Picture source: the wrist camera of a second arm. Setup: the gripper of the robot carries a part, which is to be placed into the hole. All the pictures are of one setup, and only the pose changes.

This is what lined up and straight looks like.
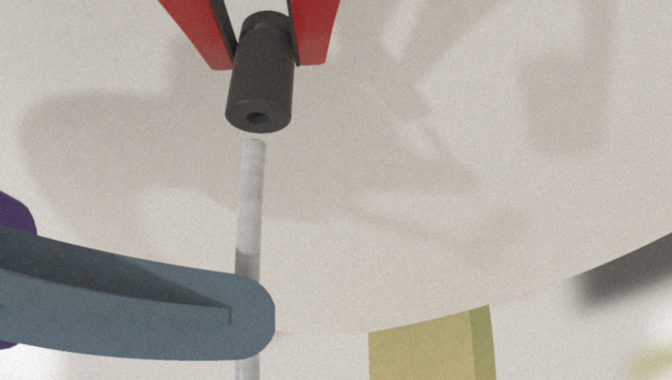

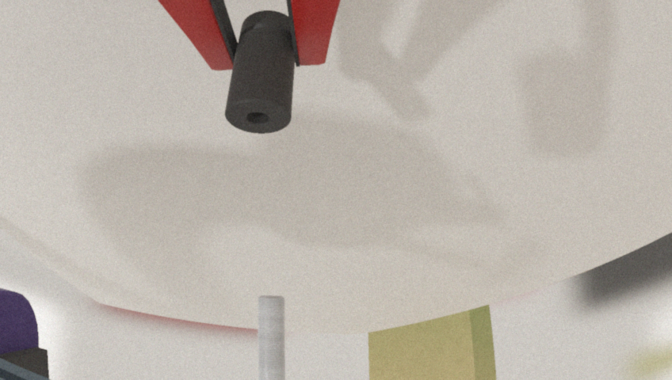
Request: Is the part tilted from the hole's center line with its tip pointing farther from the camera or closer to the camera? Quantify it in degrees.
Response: 0 degrees
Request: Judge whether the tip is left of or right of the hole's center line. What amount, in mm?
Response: Right, 4.6 mm
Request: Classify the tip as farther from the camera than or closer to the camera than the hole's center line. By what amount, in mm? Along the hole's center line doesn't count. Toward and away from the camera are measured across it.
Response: Closer, 2.2 mm
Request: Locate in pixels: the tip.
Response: [271, 295]

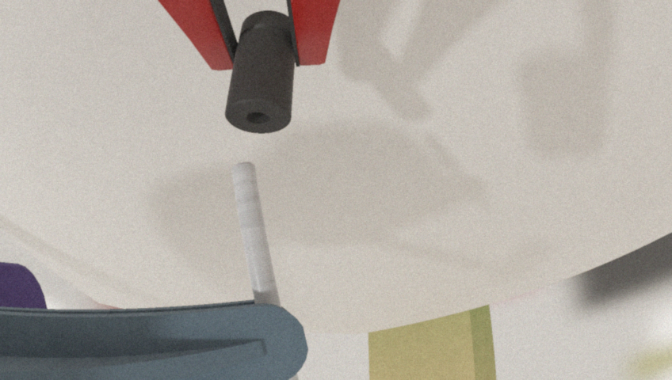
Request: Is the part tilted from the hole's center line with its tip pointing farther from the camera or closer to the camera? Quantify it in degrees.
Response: Closer, 4 degrees
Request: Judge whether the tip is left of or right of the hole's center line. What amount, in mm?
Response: Left, 2.2 mm
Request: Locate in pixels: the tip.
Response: [242, 165]

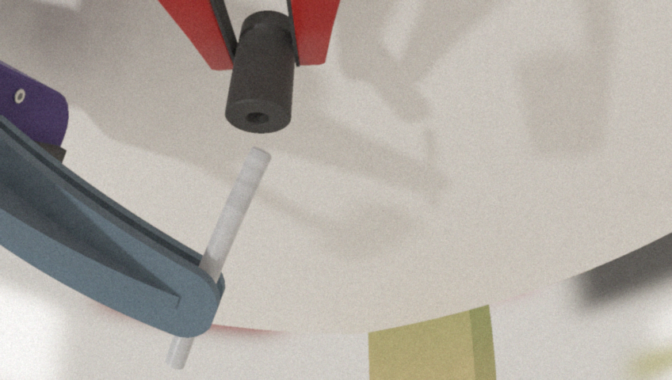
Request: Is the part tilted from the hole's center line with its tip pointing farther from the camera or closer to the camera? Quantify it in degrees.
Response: Closer, 19 degrees
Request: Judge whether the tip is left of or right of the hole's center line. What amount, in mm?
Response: Right, 1.7 mm
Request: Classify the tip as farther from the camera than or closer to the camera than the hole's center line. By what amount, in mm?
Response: Farther, 0.1 mm
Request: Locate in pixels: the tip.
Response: [262, 150]

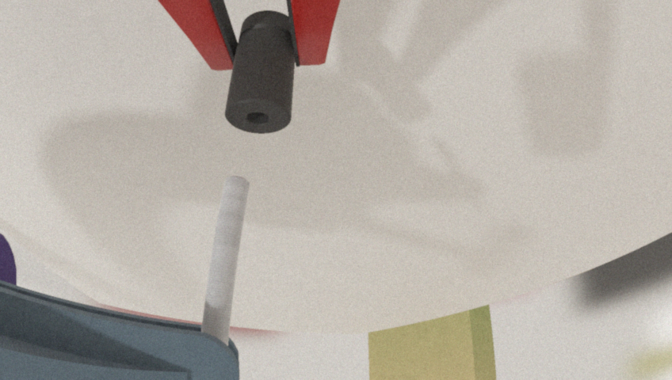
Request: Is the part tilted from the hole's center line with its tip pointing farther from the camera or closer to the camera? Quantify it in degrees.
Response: Farther, 2 degrees
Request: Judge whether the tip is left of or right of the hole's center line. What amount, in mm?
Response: Left, 2.8 mm
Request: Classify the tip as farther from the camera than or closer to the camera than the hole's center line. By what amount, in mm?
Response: Closer, 3.2 mm
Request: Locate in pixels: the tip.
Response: [237, 179]

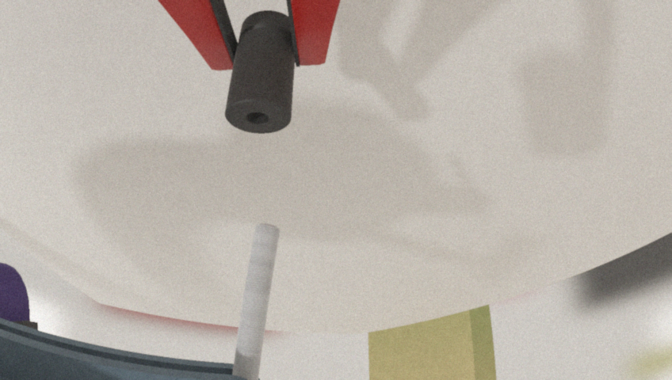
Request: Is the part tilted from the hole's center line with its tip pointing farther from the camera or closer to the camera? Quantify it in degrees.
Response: Farther, 1 degree
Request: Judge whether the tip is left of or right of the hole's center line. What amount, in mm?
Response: Right, 3.8 mm
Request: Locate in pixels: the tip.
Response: [268, 225]

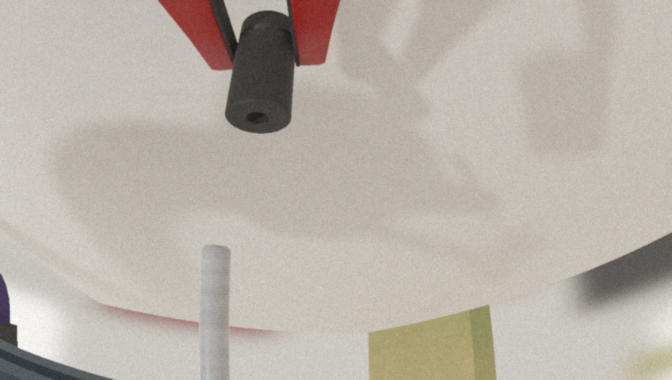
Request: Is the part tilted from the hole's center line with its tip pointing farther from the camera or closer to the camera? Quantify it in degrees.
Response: 0 degrees
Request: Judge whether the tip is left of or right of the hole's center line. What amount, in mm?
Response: Left, 5.7 mm
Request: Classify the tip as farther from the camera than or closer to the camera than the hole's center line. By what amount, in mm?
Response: Closer, 9.0 mm
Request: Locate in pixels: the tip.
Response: [216, 246]

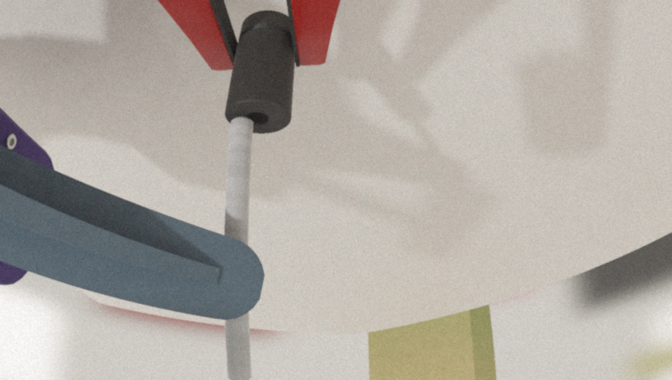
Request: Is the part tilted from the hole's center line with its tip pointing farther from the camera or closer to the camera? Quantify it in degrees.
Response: Closer, 5 degrees
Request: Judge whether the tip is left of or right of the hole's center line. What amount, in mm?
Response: Left, 3.3 mm
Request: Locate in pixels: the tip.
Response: [242, 120]
